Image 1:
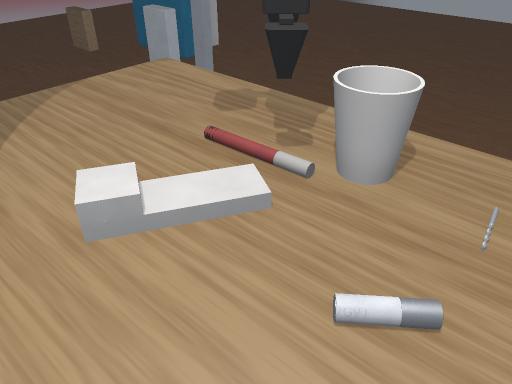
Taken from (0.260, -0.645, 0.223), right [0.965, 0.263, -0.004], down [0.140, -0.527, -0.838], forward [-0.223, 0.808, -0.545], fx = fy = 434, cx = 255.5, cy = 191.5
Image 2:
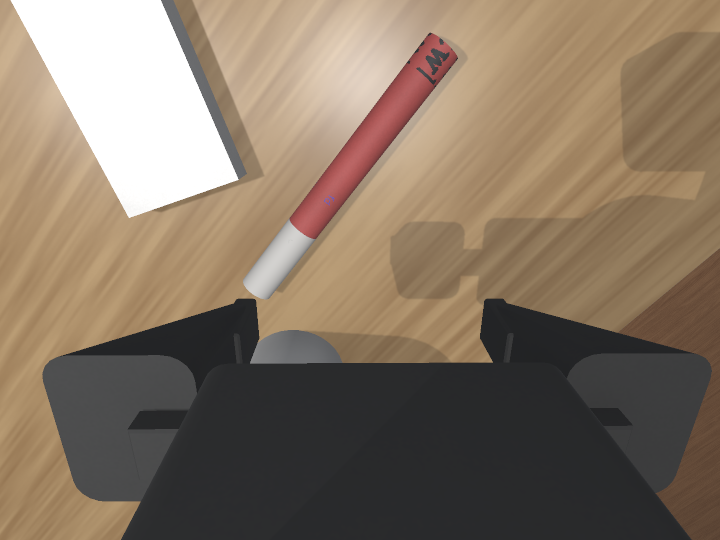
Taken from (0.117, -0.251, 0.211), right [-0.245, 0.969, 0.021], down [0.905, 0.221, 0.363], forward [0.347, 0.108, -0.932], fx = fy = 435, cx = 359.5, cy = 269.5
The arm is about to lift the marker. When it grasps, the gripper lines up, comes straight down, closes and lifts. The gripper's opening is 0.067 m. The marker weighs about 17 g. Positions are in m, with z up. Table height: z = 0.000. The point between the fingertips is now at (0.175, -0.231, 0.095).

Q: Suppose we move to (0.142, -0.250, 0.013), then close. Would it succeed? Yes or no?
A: No

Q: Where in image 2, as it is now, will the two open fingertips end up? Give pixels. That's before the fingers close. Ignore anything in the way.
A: (264, 159) and (415, 160)

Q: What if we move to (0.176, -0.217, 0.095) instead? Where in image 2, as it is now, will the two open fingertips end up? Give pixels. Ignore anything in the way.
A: (300, 333) and (520, 332)

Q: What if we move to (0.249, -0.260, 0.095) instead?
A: (140, 486) and (332, 484)

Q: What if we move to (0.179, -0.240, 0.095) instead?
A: (226, 325) and (449, 324)

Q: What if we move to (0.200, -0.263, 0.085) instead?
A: (154, 350) and (356, 349)

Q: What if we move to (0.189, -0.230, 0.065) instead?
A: (268, 315) and (447, 315)

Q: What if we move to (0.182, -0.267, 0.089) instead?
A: (138, 305) and (356, 305)

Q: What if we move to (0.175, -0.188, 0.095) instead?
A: (395, 348) and (609, 347)

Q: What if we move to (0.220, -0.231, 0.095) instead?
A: (236, 436) and (435, 434)
